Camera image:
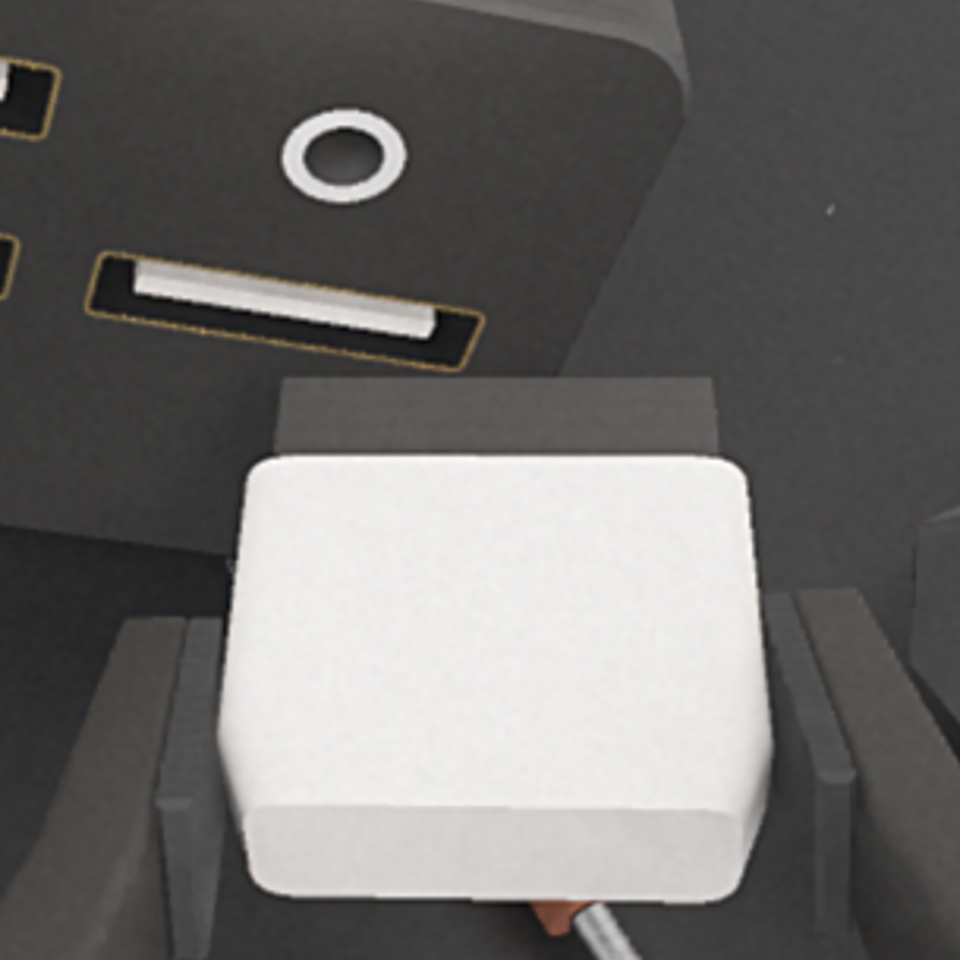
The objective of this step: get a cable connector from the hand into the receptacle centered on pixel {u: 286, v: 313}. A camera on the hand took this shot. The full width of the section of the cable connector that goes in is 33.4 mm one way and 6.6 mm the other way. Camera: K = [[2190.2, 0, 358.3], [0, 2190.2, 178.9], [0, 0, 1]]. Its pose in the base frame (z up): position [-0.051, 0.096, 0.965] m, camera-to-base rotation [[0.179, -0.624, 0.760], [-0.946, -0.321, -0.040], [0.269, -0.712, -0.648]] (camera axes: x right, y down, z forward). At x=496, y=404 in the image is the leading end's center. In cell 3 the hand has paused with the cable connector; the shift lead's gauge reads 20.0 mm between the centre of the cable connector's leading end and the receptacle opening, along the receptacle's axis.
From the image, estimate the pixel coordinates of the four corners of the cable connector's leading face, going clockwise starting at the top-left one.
x=281, y=376, x=712, y=375, x=708, y=432, x=287, y=433
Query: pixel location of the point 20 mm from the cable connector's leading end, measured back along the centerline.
x=494, y=609
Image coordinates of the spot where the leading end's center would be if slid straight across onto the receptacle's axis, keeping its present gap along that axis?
x=291, y=491
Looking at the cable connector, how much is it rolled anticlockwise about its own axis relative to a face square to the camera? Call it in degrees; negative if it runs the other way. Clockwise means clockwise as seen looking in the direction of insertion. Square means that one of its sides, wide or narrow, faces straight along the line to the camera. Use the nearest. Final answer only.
1
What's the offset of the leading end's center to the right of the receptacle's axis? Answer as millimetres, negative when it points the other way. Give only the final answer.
16.8
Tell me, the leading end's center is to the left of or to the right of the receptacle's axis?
Right
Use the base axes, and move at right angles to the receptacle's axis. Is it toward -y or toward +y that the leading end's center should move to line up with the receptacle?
+y
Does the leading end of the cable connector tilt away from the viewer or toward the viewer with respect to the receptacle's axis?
Away
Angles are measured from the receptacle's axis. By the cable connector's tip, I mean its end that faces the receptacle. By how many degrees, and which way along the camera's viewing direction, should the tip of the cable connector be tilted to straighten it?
2° toward the camera
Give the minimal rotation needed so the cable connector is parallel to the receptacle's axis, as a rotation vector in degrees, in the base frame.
[0, 0, 6]
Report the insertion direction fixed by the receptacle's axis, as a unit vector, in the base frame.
[0.97, 0.23, 0.00]
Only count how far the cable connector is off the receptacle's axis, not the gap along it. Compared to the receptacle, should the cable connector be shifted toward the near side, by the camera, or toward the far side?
Toward the far side, 9.0 mm.
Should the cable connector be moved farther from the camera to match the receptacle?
Yes
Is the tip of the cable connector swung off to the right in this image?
Yes.
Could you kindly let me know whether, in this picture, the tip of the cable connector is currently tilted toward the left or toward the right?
The tip is tilted toward the right.
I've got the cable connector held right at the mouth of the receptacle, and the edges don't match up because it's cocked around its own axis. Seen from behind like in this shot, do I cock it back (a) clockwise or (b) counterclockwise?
a
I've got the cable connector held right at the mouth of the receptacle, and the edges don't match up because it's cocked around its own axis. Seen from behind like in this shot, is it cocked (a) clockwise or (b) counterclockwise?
b
